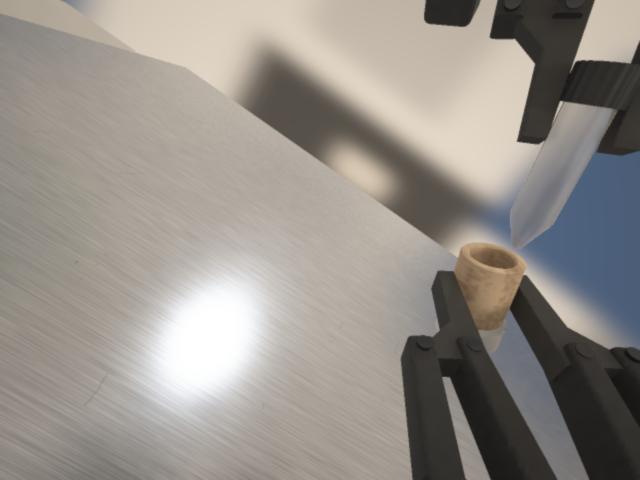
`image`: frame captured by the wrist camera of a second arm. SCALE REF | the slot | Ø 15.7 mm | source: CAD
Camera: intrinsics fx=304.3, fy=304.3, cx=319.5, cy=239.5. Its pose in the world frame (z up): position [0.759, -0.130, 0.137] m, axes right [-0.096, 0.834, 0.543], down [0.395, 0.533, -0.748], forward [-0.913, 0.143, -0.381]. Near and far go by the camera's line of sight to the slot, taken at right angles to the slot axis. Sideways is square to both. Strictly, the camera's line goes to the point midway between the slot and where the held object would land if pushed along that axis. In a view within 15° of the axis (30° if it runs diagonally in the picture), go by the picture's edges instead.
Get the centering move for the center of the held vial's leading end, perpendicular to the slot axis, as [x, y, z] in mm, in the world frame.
[-0.9, -5.4, -3.1]

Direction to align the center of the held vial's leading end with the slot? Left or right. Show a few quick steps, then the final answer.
Tip at (515, 246), slot at (492, 256)
Gap along the axis ≈ 5.3 mm
Pushed straight in, it lands at (511, 258)
Its miss has a component of 18.4 px right
Scale that way ≈ 3.12 px/mm
Offset = 18.4 / 3.12 = 5.9 mm
Answer: left

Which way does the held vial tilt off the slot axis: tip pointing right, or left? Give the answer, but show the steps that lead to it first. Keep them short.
Tip at (515, 246)
50 mm back along its center line: (595, 94)
If it were straight, that would be at (575, 92)
The difference has a component of 20.8 px right
At about 4.43 px/mm, that's 20.8 / 4.43 = 4.7 mm
Its rear end leans asin(4.7 / 50) = 5° that way, so its tip points left
Answer: left

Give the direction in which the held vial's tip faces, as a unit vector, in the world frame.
[-0.09, 0.42, -0.90]
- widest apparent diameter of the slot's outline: 48 px
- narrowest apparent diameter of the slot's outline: 18 px
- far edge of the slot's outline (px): (495, 248)
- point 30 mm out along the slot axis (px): (520, 177)
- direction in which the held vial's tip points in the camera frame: [-0.13, 0.86, 0.49]
